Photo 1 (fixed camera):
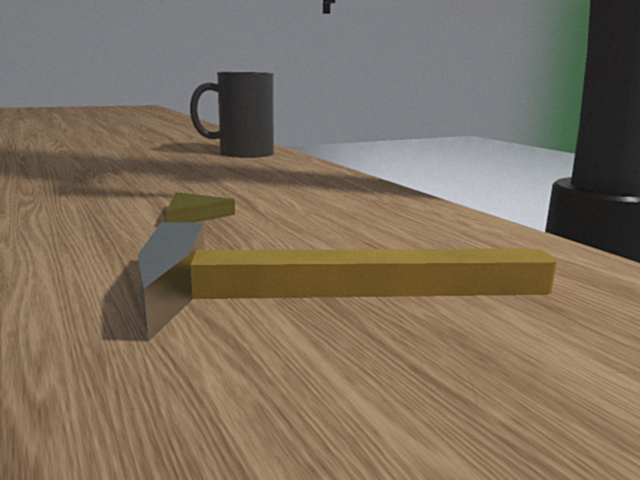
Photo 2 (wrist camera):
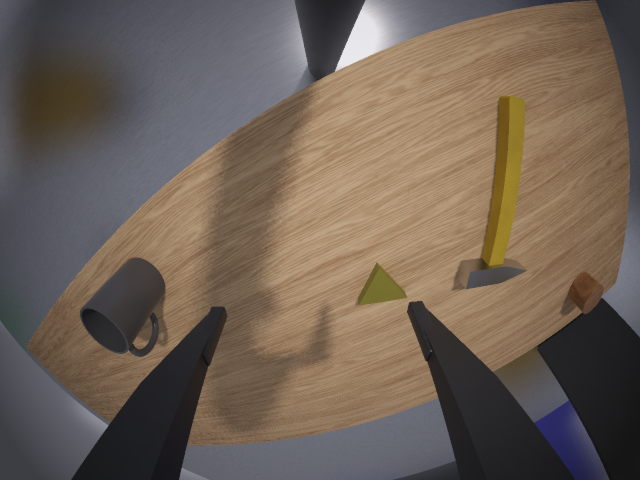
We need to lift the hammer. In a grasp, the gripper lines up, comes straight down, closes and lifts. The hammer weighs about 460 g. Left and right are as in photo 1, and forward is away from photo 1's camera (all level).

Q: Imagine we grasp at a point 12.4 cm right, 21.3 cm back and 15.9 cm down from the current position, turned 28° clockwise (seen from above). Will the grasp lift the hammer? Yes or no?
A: No
